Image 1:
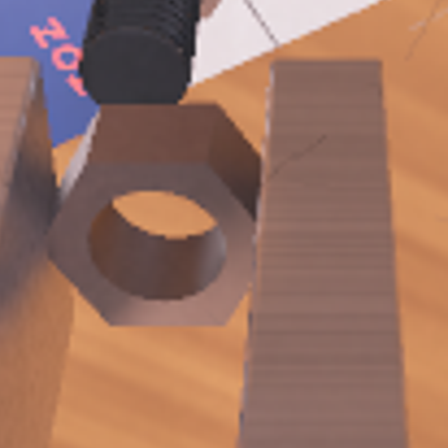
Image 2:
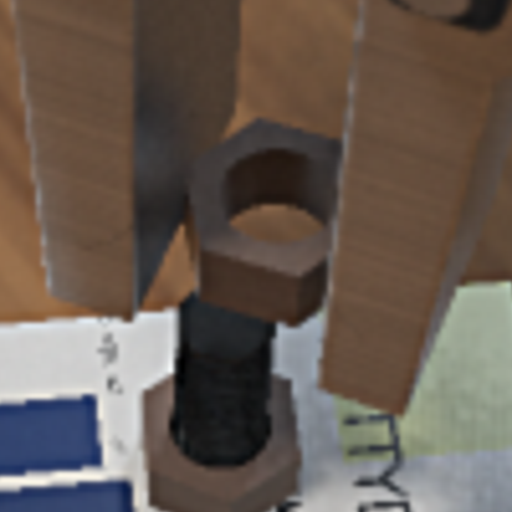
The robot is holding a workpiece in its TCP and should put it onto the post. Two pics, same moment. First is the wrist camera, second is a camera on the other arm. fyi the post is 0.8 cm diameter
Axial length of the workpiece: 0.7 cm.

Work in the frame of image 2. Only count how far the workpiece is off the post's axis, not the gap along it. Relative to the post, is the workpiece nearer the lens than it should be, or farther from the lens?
Nearer
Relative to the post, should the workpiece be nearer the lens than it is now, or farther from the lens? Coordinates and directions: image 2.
Farther
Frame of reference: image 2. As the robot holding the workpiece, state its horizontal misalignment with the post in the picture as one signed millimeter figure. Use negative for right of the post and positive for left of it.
-3 mm
